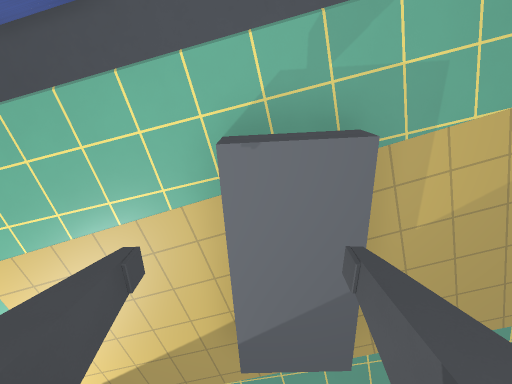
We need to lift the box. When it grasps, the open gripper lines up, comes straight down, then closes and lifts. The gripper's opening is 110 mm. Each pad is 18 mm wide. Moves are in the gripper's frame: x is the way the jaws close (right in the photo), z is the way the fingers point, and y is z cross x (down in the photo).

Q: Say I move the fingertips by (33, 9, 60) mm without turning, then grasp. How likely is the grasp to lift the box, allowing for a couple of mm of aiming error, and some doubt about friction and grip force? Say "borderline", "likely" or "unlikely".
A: borderline

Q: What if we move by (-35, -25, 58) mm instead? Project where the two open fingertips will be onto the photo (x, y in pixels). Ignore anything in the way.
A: (123, 183) and (274, 182)

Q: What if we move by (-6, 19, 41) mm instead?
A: (163, 247) and (314, 246)

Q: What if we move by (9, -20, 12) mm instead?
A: (161, 216) and (356, 215)

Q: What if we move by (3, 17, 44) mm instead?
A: (176, 243) and (326, 242)

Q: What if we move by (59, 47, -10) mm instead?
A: (250, 338) and (443, 339)

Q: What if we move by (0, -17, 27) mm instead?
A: (156, 210) and (333, 210)

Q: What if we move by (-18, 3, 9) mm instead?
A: (120, 254) and (307, 254)
